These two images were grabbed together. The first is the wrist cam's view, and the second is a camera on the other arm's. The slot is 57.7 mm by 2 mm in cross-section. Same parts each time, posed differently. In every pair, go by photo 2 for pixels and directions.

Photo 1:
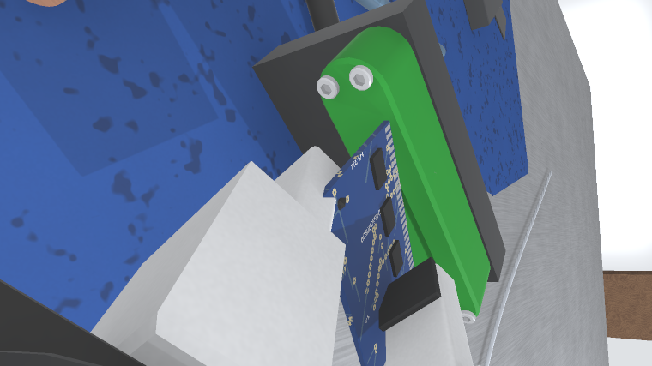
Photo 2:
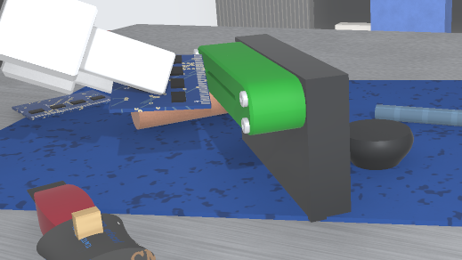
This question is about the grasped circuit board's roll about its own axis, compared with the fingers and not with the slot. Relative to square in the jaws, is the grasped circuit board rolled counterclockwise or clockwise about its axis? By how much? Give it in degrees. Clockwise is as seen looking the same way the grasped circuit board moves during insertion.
clockwise, 30°

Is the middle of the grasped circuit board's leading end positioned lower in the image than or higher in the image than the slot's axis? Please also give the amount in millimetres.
higher, 2.3 mm
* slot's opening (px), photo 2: (219, 82)
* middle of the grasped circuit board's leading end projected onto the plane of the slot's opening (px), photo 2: (215, 77)

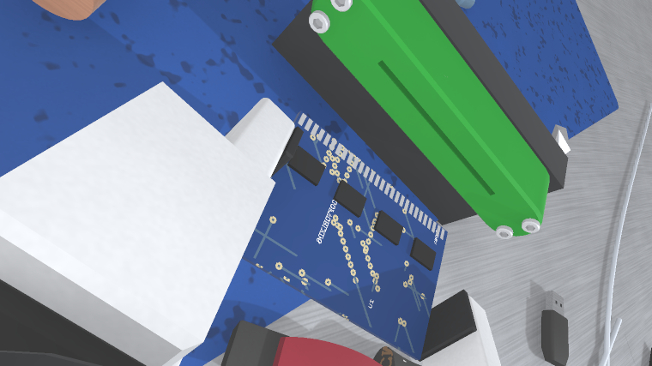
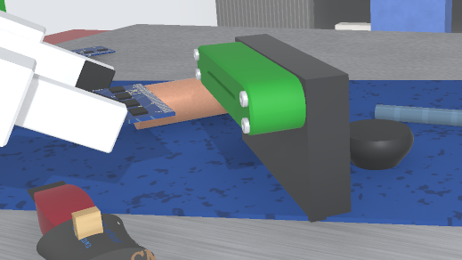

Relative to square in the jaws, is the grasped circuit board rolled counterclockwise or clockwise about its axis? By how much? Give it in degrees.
0°

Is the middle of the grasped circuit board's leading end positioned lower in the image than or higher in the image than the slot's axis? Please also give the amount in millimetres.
lower, 3.3 mm
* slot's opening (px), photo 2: (219, 82)
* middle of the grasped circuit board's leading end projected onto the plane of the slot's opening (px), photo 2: (216, 90)

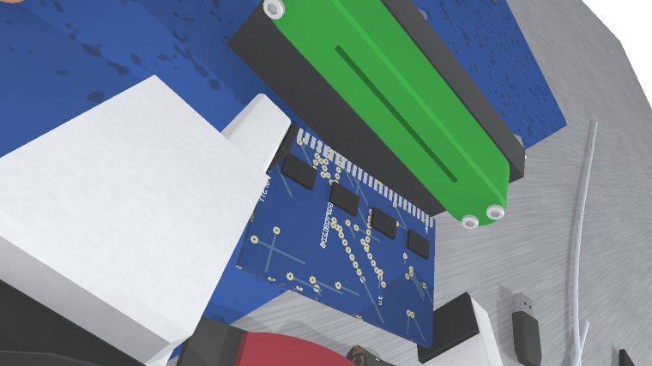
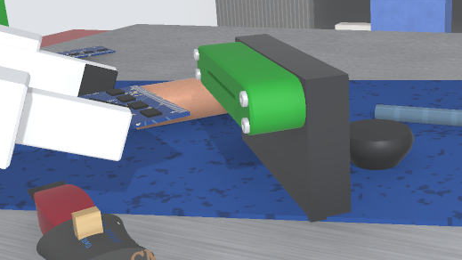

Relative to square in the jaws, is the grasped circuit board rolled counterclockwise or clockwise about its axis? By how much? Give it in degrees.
0°

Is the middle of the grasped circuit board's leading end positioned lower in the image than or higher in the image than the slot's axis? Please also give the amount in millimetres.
lower, 3.9 mm
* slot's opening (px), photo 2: (219, 82)
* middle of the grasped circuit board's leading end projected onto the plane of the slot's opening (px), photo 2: (219, 91)

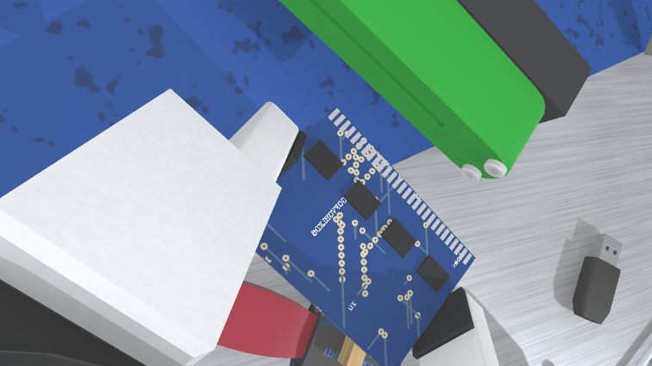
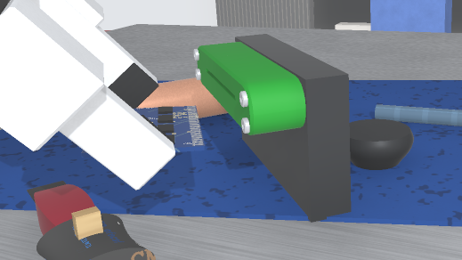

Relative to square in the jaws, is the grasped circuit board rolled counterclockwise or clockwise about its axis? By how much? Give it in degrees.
counterclockwise, 7°

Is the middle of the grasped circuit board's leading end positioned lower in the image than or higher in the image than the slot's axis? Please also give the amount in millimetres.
lower, 16.5 mm
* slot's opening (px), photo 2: (219, 82)
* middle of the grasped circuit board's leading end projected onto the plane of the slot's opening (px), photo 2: (239, 119)

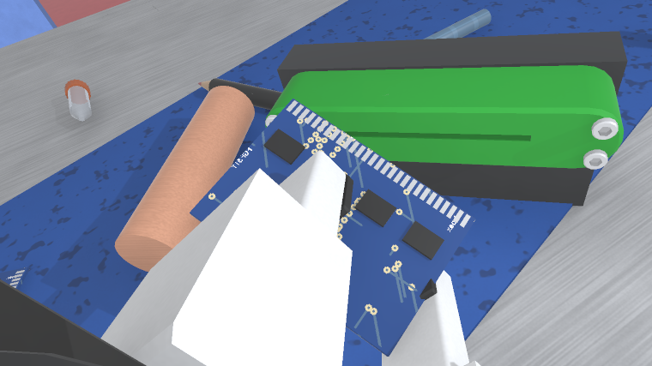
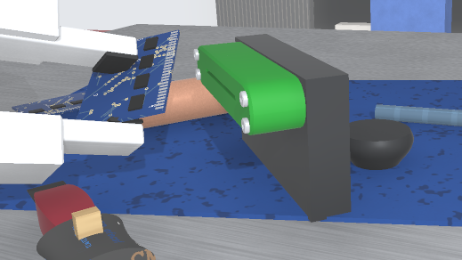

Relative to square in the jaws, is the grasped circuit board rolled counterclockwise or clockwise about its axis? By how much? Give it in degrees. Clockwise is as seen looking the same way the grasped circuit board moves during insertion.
counterclockwise, 30°

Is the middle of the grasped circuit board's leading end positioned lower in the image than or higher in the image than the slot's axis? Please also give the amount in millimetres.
higher, 8.8 mm
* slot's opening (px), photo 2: (219, 82)
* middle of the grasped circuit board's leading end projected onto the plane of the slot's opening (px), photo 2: (213, 63)

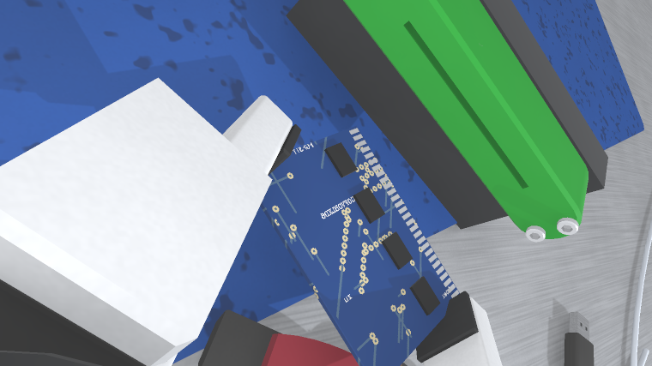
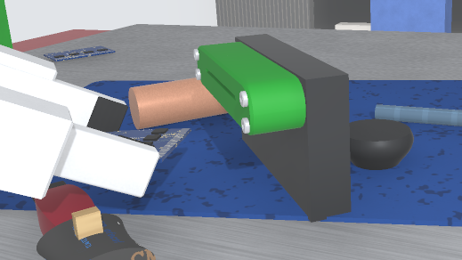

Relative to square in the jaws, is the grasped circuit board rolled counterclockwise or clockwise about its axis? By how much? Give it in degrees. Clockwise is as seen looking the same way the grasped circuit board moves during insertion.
counterclockwise, 7°

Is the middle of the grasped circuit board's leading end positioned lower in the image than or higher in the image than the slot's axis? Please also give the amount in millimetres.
lower, 23.7 mm
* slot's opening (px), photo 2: (219, 82)
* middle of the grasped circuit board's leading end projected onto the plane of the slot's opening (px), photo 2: (228, 135)
